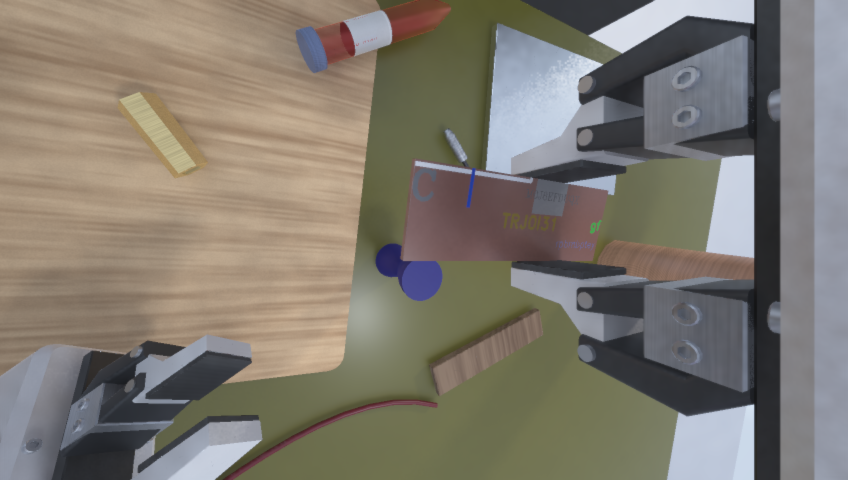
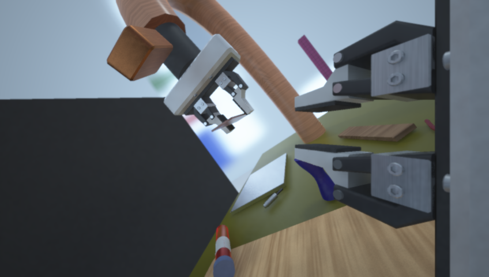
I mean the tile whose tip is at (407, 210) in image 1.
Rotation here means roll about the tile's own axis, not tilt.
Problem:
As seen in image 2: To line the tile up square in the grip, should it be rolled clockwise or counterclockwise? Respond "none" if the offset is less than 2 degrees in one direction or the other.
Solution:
Counterclockwise
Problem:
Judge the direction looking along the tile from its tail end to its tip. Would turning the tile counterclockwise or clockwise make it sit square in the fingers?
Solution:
Clockwise
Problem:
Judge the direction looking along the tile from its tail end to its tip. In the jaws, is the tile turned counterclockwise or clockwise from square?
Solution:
Counterclockwise
